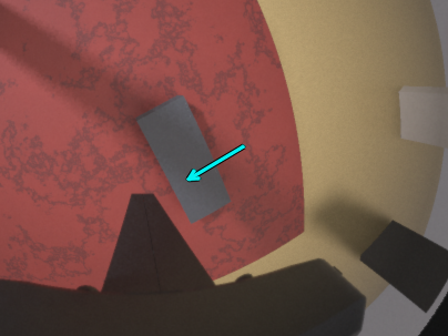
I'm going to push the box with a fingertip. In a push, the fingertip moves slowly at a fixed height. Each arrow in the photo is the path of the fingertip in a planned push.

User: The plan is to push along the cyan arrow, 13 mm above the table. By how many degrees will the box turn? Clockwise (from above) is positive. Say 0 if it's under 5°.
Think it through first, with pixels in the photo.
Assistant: The push goes from (243, 146) to (188, 179).
In the photo, it goes mostly left.
The center of mass is at (186, 161).
The push's line passes below the center of mass.
Pushing left, below the center of mass, turns it clockwise.
Answer: 29
